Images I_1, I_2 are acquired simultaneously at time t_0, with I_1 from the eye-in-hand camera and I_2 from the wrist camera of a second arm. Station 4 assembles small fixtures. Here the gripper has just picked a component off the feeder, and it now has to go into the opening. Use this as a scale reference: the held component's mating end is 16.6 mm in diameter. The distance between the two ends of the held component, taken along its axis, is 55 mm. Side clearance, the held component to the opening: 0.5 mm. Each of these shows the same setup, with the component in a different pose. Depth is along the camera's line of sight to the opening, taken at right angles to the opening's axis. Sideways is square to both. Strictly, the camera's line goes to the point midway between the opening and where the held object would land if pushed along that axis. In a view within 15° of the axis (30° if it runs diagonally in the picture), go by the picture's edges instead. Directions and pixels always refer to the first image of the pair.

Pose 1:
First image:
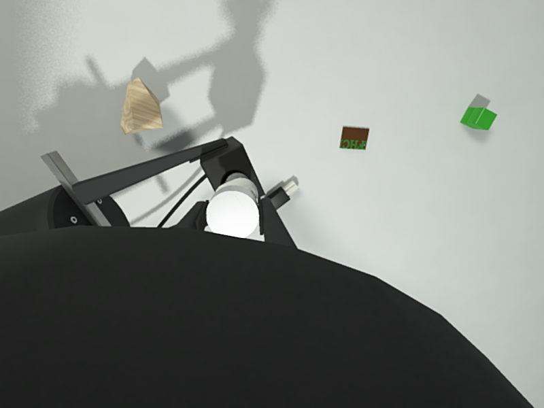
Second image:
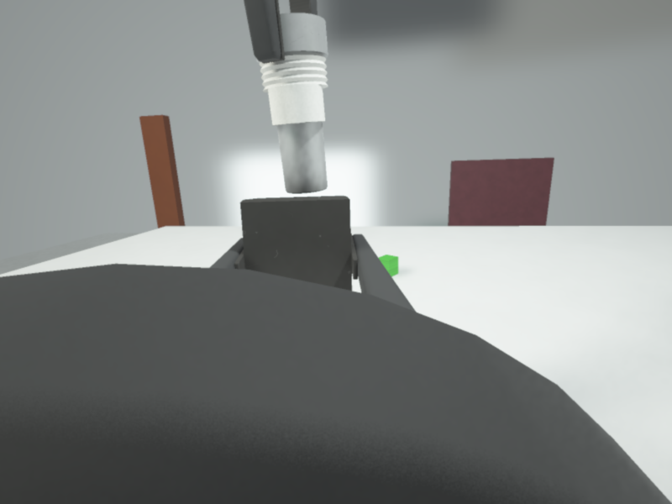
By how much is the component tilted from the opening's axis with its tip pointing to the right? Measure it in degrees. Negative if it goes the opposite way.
+9

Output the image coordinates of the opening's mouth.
(234, 183)

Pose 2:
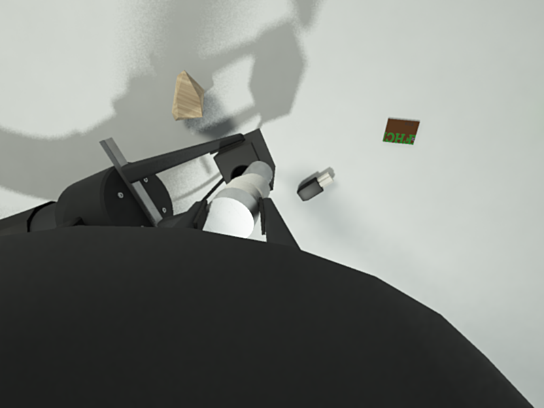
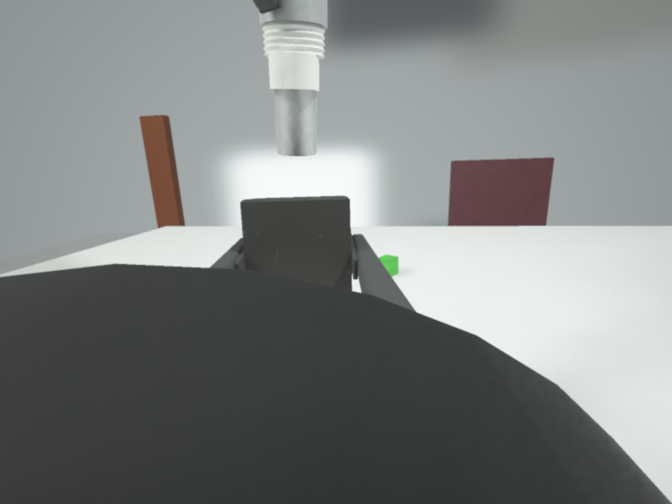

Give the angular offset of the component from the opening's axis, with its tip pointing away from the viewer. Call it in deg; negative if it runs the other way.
-11

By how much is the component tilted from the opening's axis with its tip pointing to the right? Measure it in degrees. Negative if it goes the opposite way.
+8

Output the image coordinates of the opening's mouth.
(243, 177)

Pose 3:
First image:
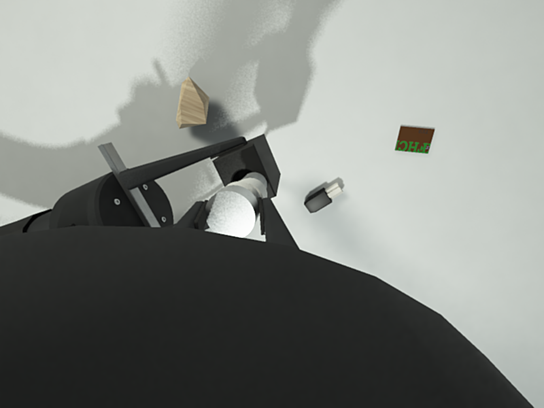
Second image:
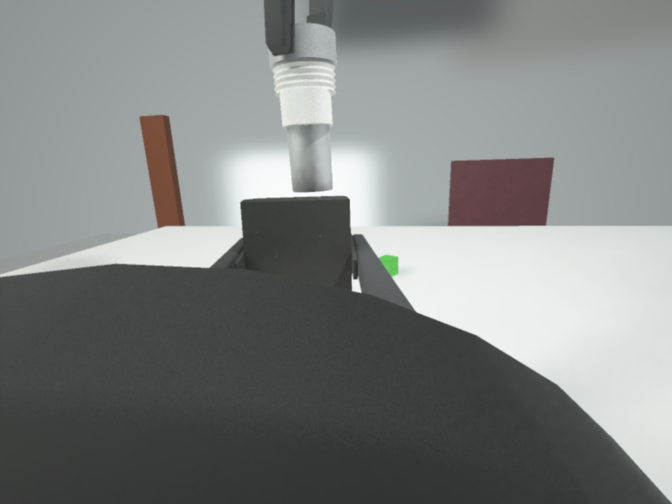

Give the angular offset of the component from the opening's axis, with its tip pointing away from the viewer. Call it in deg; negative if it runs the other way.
-3

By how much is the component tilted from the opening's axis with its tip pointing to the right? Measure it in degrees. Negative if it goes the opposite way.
+4

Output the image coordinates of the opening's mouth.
(244, 182)
